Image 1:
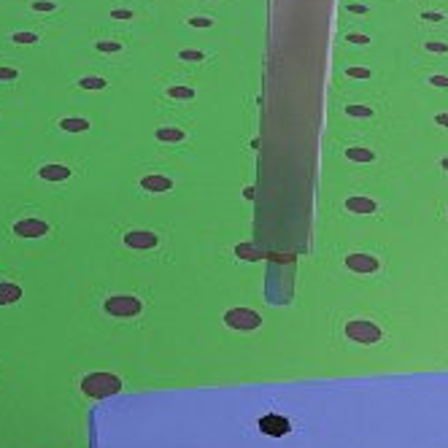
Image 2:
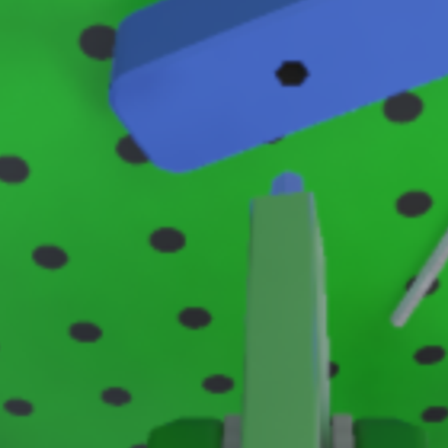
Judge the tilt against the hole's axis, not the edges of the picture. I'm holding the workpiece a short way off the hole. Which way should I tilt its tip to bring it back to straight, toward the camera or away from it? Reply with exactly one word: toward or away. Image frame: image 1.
away
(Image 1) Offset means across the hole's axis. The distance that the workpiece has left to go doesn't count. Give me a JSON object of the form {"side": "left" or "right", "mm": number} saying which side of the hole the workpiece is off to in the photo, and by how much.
{"side": "left", "mm": 2}
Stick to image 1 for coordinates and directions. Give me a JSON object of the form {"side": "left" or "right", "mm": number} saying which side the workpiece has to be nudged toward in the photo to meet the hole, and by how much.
{"side": "right", "mm": 2}
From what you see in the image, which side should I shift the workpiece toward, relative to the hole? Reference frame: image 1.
The right
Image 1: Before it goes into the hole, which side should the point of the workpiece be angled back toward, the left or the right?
It should be angled back toward the left.
